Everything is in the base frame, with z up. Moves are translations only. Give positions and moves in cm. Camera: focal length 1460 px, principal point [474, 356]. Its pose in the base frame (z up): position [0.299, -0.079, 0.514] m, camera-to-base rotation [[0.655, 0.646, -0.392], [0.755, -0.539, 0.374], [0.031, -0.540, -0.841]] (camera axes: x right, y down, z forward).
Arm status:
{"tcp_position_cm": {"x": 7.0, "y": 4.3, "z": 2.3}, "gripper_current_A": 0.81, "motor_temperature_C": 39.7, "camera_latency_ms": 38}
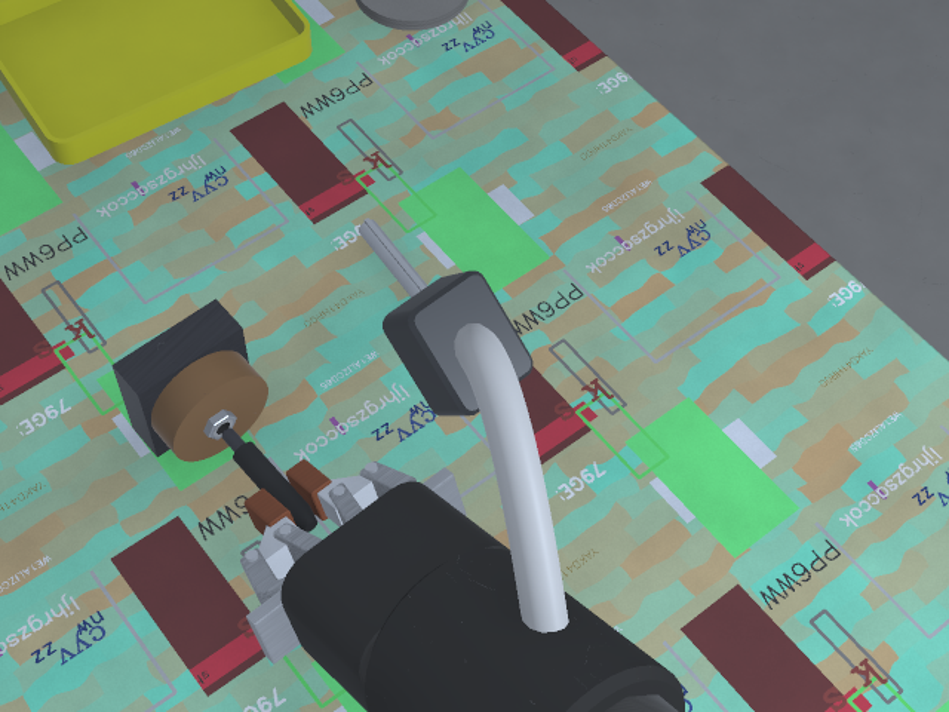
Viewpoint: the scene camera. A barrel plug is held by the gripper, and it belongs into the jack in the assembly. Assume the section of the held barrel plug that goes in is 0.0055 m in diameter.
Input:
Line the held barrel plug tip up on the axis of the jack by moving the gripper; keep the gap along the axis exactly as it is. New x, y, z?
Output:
{"x": 7.0, "y": 4.3, "z": 2.3}
